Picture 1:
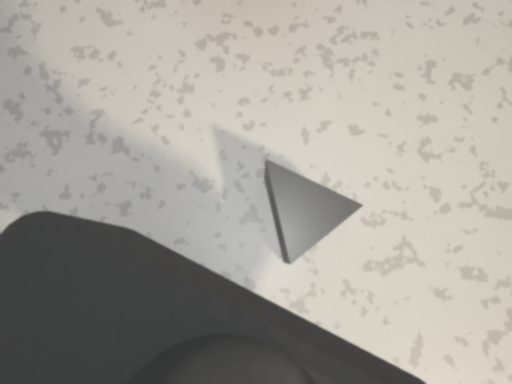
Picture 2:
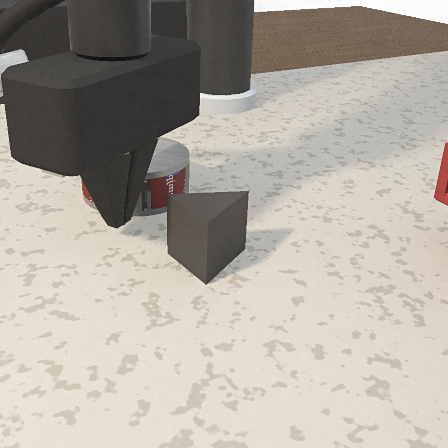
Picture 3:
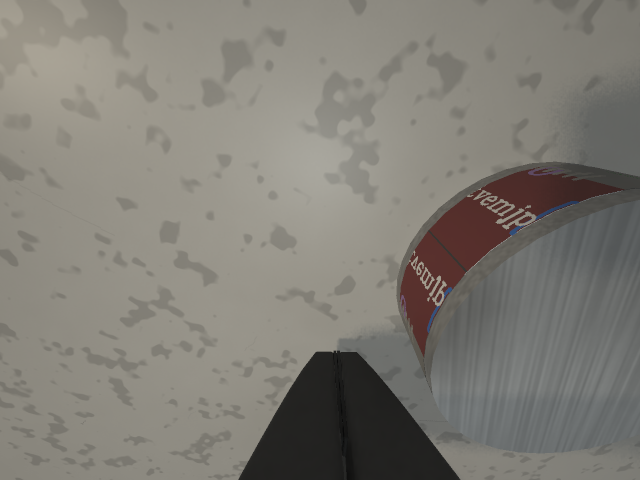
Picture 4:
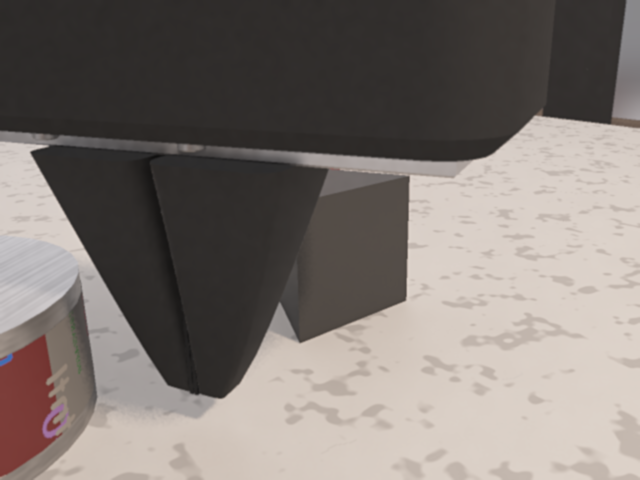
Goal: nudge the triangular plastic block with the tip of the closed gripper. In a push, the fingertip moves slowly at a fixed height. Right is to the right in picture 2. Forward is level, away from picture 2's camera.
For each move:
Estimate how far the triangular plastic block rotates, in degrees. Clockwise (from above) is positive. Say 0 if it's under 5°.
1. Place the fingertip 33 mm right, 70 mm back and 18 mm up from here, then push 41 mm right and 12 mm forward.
-51
